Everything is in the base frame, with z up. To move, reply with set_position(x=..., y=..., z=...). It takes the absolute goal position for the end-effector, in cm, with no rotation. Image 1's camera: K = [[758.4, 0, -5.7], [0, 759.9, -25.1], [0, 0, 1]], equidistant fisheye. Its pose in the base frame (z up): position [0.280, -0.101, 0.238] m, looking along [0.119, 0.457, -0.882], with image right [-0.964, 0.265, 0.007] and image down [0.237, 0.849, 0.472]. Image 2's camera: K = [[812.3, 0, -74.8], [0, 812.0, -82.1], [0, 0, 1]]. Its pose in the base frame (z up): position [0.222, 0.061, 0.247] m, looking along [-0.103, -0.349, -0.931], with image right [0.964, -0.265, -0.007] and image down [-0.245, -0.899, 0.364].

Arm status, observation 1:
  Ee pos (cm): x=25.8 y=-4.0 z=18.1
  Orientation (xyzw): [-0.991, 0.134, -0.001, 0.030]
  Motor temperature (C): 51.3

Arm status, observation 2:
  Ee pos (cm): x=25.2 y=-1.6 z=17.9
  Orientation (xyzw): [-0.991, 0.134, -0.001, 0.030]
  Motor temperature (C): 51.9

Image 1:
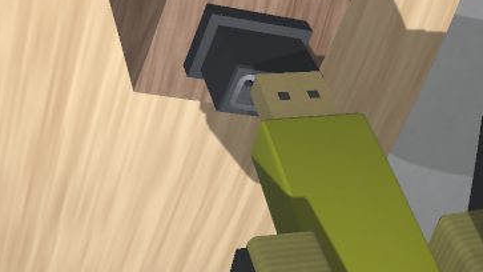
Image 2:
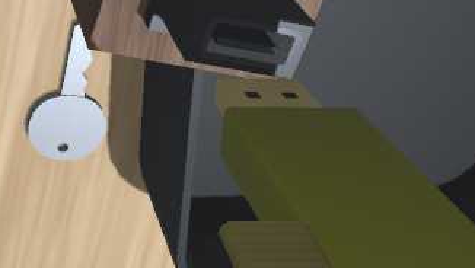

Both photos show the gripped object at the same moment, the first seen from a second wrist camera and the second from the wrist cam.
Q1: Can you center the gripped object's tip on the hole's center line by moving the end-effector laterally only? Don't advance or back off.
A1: set_position(x=25.4, y=-1.0, z=17.9)

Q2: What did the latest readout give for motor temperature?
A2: 51.9 C
